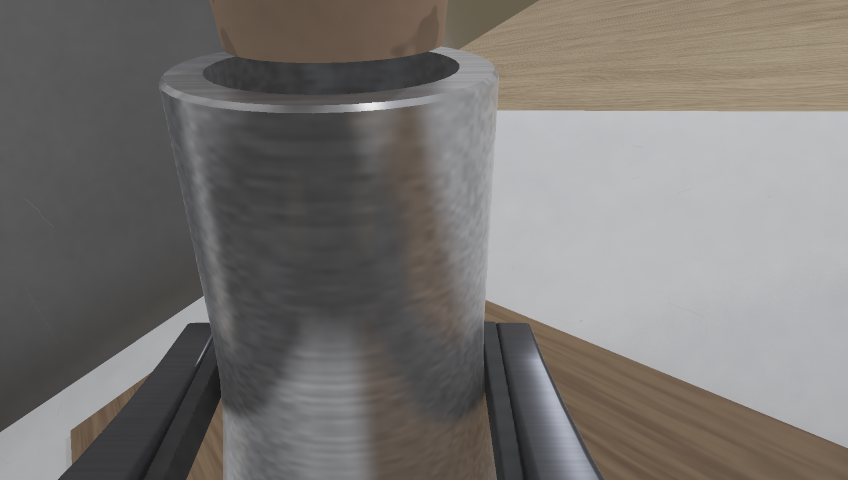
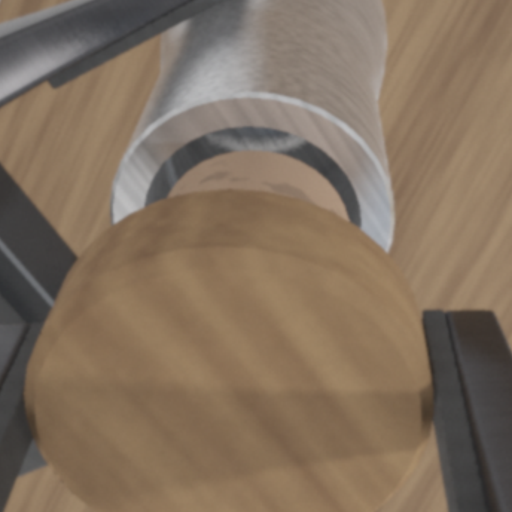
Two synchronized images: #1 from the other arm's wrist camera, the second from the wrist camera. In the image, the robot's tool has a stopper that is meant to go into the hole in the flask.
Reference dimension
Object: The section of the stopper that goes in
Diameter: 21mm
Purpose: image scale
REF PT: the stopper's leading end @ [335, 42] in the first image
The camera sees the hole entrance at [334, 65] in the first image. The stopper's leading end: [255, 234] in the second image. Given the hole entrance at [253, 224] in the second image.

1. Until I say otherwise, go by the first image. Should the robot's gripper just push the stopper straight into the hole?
Yes. It's lined up and straight, so push it straight in.

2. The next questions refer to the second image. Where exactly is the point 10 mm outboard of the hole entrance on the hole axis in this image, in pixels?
[245, 282]

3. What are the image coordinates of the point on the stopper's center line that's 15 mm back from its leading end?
[242, 331]

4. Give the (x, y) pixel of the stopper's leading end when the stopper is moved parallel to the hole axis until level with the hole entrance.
[256, 224]

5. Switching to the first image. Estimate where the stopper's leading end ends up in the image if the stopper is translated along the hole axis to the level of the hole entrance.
[337, 64]

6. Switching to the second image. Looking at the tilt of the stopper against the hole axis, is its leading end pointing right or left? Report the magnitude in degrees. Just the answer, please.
0°
